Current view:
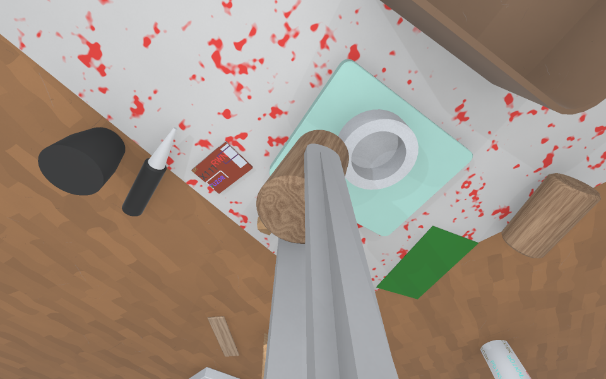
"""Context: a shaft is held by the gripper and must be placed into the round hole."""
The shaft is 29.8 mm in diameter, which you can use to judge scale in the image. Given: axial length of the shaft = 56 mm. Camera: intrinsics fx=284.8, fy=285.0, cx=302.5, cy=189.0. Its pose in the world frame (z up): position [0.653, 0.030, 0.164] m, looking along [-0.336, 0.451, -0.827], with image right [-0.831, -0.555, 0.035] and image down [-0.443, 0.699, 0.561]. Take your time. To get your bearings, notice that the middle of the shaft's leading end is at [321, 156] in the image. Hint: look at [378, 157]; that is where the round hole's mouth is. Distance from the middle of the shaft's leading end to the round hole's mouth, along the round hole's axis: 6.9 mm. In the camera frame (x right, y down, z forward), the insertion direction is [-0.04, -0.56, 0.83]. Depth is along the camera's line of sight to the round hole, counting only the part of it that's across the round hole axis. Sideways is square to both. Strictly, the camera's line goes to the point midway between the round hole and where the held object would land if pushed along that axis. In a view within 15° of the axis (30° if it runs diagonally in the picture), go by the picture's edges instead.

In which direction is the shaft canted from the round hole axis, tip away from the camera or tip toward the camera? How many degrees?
11° away
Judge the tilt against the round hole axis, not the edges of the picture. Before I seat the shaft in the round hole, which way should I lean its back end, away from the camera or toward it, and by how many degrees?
Away from the camera, by 11 degrees.
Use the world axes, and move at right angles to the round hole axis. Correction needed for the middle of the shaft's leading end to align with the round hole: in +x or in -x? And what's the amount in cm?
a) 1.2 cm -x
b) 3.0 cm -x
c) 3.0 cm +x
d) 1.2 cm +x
b
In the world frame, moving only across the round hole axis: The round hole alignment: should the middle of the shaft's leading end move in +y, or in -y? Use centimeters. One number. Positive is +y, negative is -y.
-1.4
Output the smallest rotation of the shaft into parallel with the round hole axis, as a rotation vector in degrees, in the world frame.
[5, -16, 0]
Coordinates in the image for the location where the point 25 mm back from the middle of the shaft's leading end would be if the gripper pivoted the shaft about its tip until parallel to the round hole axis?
[326, 181]
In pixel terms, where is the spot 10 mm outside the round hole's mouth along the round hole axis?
[383, 165]
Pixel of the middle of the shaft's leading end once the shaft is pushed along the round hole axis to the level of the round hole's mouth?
[320, 150]
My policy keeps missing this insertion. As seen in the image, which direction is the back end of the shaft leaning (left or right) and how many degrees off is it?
Left, 13 degrees
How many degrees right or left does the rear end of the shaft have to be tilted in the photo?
13° right.
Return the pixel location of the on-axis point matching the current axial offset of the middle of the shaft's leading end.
[381, 163]
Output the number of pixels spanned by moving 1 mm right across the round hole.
1.8
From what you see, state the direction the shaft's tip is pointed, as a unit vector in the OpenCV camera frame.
[0.24, -0.48, 0.84]
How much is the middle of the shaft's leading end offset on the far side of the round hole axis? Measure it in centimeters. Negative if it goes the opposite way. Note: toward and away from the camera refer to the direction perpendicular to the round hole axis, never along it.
-1.8
